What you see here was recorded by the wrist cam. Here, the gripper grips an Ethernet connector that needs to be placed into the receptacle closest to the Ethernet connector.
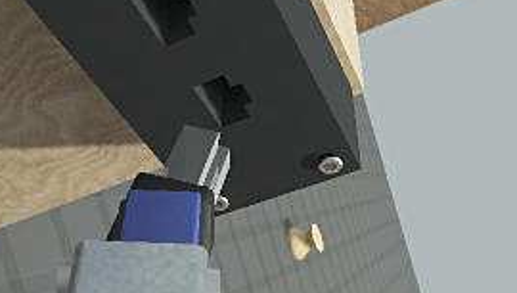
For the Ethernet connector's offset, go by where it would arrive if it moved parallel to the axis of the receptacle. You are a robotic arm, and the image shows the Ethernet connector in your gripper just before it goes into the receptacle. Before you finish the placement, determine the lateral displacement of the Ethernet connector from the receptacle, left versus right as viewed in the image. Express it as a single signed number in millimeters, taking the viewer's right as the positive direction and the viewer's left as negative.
-3 mm

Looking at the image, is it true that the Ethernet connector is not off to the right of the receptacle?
Yes

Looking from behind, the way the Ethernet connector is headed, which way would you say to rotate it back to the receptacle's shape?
Counterclockwise.

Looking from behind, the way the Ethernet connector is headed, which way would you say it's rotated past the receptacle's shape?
Clockwise.

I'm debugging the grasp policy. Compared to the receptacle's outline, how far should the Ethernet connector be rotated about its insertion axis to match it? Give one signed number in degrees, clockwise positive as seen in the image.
-29.5°

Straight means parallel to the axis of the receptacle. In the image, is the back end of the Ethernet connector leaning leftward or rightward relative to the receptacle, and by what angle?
Leftward, 13.9°

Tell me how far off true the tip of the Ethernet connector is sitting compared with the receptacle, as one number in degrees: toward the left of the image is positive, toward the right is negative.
-13.9°

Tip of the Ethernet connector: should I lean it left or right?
Left.

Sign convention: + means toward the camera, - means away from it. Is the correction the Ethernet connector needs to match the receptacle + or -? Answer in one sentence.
The correction is -.

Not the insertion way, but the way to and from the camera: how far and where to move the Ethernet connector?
2 mm farther from the camera
